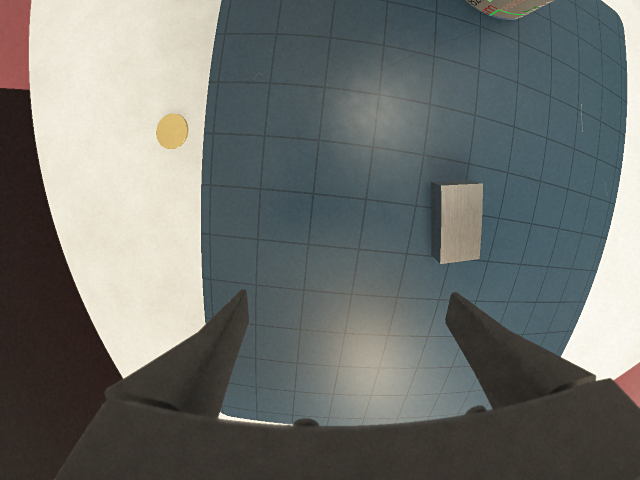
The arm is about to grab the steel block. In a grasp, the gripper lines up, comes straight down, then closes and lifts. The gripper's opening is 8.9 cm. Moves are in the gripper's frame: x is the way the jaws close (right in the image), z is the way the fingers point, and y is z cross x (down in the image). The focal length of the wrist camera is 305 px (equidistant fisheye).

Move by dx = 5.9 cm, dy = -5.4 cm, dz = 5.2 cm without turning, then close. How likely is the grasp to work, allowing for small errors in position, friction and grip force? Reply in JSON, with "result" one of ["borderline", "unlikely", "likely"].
{"result": "borderline"}

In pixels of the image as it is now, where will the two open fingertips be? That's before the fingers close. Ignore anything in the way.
[374, 170] and [511, 182]
